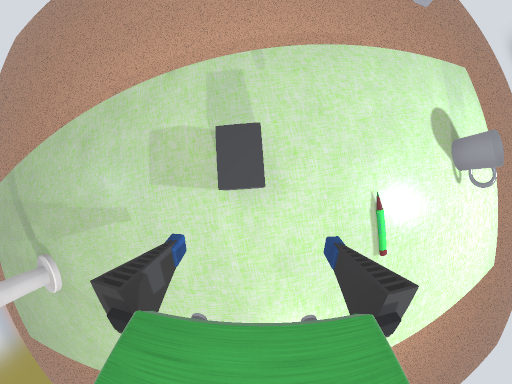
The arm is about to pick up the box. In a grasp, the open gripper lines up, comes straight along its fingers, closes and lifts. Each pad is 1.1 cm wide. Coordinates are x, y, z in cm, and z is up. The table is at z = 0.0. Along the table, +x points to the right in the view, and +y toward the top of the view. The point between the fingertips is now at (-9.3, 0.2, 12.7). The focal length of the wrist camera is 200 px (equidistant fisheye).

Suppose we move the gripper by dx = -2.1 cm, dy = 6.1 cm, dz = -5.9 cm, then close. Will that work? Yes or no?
No

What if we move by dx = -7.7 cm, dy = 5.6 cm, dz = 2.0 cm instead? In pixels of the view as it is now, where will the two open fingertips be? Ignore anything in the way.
(86, 163) and (204, 157)

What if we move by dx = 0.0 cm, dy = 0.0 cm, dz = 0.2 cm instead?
(184, 243) and (325, 246)

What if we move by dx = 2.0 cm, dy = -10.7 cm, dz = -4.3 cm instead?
(228, 329) and (318, 326)

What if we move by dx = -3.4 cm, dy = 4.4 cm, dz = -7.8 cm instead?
(180, 184) and (269, 185)

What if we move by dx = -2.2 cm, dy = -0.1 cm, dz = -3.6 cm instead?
(176, 233) and (285, 237)

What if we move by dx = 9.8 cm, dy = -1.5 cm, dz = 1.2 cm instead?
(332, 269) and (429, 253)
